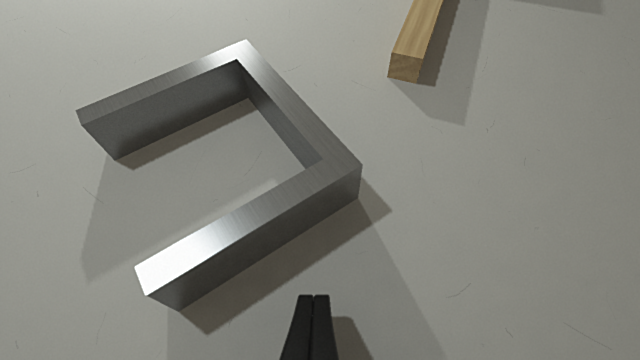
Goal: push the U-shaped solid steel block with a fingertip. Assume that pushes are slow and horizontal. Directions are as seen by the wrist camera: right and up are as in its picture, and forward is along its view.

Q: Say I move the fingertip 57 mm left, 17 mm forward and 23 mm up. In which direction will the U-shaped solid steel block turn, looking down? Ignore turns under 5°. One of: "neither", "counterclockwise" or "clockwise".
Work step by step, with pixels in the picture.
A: The push goes from (314, 304) to (201, 246).
In the picture, it goes mostly left.
The center of mass is at (240, 142).
The push's line passes below the center of mass.
Pushing left, below the center of mass, turns it clockwise.
Answer: clockwise

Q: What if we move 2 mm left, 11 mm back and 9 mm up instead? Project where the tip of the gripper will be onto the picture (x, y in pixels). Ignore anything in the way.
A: (307, 294)

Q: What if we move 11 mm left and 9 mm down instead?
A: (290, 325)

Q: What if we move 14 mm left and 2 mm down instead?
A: (282, 308)

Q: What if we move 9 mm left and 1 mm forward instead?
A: (294, 303)
